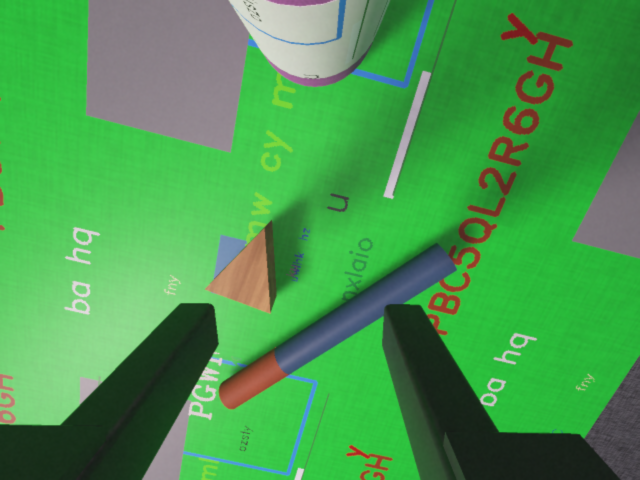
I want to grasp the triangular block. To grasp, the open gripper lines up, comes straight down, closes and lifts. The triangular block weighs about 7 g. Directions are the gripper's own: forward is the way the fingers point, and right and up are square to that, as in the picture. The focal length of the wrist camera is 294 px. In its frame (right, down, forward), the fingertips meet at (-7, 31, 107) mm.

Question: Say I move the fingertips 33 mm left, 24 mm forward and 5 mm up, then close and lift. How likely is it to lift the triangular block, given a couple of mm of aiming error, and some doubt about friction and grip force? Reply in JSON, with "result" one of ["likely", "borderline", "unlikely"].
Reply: {"result": "unlikely"}
